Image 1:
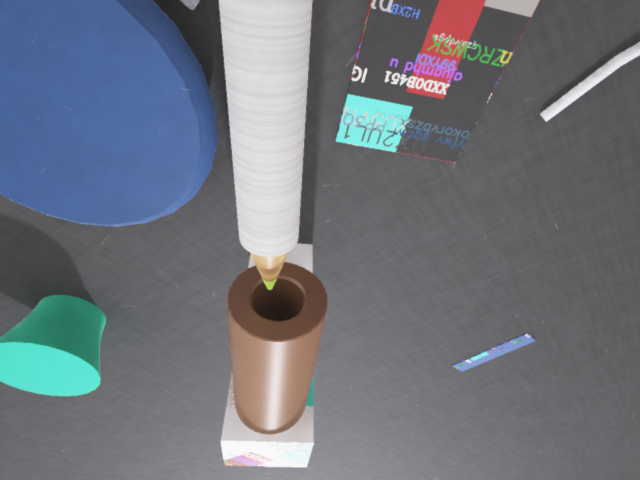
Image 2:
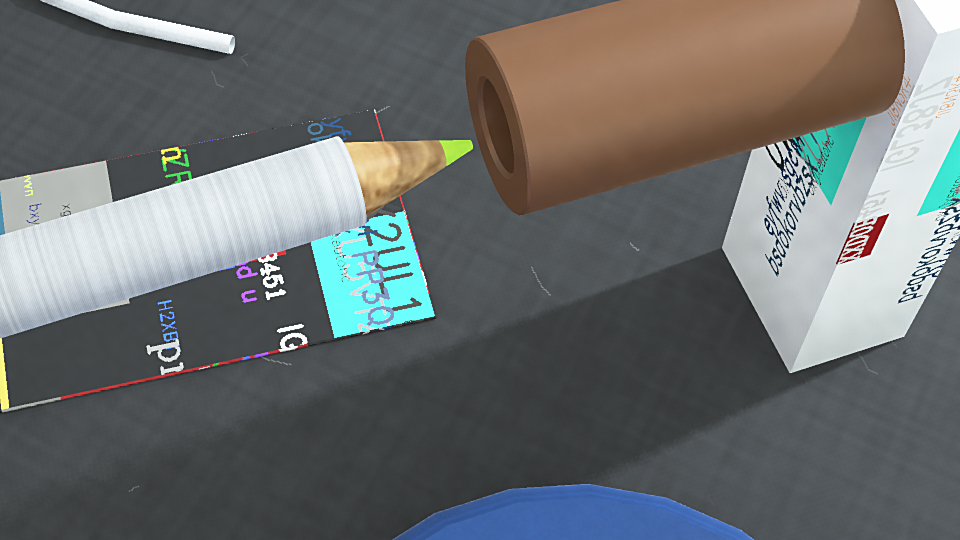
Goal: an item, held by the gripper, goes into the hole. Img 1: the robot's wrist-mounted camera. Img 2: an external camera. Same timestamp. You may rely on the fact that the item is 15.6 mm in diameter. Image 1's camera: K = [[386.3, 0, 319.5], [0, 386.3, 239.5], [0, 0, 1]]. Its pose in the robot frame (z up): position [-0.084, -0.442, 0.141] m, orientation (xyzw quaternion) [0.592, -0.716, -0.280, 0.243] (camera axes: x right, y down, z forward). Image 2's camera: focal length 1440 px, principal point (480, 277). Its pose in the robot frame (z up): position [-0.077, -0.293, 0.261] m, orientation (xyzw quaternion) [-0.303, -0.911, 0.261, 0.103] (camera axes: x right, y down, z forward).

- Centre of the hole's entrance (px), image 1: (278, 297)
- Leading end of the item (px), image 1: (269, 287)
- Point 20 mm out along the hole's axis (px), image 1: (281, 253)
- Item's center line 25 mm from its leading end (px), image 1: (269, 226)
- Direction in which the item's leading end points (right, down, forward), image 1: [-0.08, 0.72, 0.69]
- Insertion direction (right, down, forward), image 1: [-0.12, 0.72, 0.68]
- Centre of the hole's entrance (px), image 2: (495, 127)
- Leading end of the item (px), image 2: (471, 144)
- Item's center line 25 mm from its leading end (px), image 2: (332, 186)
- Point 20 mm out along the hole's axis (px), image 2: (385, 157)
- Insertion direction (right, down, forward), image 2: [0.94, -0.27, 0.21]
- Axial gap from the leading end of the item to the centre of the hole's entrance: 5.4 mm
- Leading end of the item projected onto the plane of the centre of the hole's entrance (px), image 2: (500, 136)
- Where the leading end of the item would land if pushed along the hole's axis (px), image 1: (269, 298)

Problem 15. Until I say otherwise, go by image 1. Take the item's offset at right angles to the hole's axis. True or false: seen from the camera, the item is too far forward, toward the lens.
True

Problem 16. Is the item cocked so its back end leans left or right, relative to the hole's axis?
Left

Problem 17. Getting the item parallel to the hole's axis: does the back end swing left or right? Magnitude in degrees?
2.1 deg right

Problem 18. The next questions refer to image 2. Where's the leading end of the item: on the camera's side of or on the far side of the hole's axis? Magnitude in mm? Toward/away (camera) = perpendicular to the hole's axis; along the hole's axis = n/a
2.3 mm to the camera's side

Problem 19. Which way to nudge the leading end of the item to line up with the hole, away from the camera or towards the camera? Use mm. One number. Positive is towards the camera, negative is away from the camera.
-2.3
